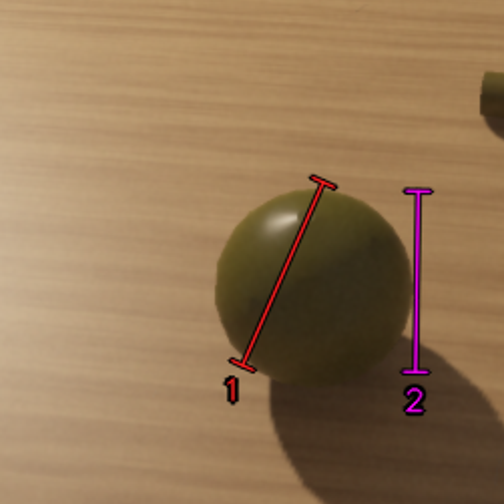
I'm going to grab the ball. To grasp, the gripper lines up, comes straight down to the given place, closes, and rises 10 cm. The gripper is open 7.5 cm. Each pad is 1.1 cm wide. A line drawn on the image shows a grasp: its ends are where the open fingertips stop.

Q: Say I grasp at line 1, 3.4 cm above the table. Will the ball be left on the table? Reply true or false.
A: false
